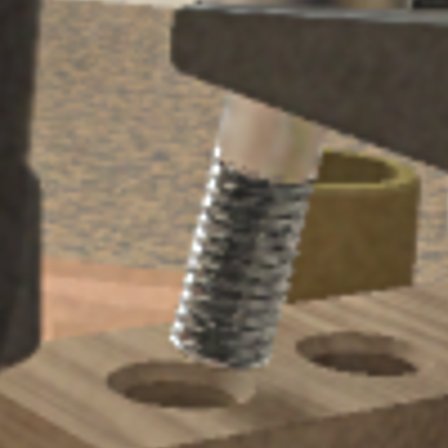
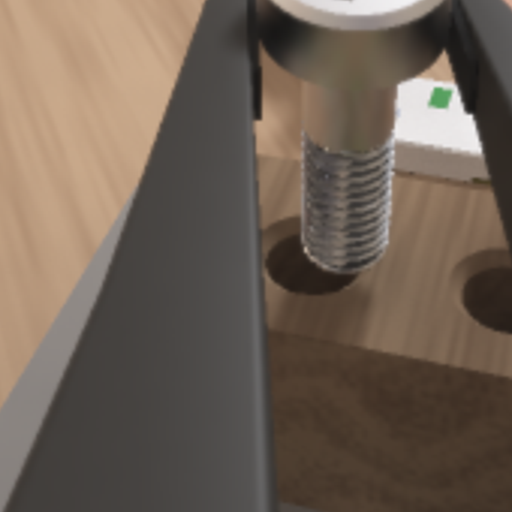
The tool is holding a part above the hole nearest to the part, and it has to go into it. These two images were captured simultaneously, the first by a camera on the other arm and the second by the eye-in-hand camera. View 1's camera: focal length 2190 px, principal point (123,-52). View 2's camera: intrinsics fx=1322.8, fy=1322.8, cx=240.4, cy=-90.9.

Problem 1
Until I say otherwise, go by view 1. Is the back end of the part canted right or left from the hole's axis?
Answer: Right

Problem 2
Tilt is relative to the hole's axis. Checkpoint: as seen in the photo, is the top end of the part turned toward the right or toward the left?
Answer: right

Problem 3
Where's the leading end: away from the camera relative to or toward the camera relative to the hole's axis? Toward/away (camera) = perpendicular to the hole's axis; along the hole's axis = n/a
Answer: Away

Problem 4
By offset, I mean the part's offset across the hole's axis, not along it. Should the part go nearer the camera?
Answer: Yes

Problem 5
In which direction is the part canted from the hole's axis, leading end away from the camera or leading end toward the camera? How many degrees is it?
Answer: 6.8° away

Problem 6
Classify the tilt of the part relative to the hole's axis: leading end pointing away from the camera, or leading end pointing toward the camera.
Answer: Away
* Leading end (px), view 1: (219,350)
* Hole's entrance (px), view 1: (180,384)
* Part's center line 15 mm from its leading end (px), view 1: (248,229)
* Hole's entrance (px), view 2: (312,252)
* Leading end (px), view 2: (344,241)
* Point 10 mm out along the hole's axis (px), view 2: (313,194)
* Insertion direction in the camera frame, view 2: [0.02, 0.90, 0.43]
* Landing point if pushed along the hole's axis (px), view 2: (343,262)
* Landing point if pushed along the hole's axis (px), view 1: (217,381)
